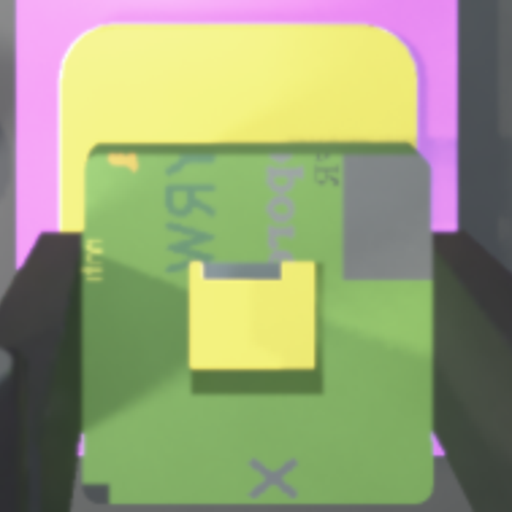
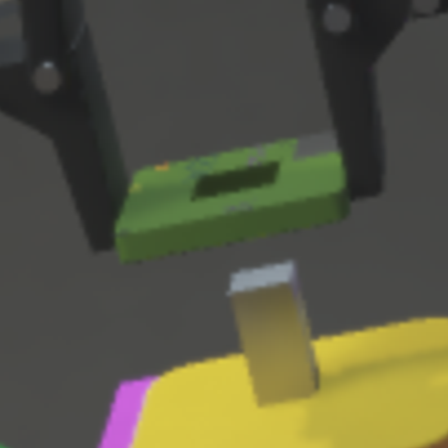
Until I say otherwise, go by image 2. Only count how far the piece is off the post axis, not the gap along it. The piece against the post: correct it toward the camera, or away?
away
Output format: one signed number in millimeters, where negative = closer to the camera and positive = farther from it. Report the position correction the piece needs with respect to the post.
1.7
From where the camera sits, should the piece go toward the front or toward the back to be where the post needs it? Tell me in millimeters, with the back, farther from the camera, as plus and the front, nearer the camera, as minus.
+1.7 mm
